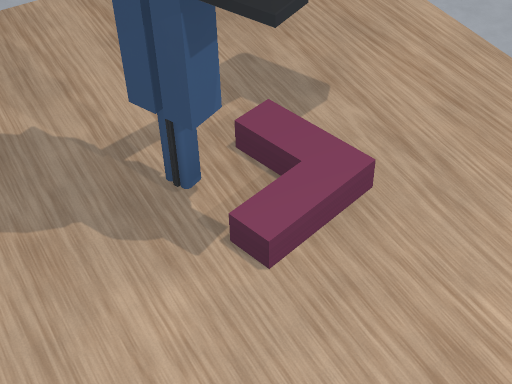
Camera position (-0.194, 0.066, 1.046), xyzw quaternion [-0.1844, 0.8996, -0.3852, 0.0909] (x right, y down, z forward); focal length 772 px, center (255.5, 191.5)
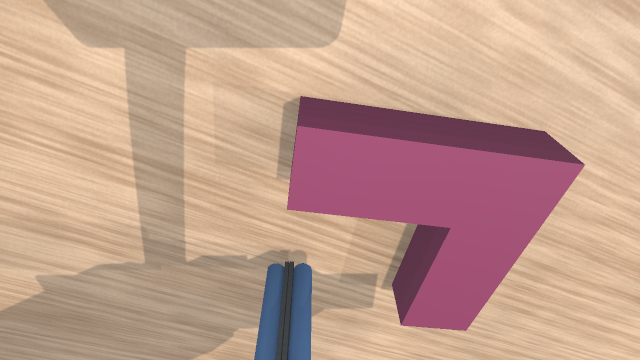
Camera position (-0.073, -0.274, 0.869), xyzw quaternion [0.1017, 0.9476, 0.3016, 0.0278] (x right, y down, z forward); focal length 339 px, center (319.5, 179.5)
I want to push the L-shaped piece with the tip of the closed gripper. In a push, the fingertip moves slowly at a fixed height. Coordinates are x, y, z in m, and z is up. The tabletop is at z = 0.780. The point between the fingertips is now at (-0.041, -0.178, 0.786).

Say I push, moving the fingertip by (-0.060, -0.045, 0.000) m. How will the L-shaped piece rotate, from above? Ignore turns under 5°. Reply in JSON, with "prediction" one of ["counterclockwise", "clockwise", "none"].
{"prediction": "clockwise"}
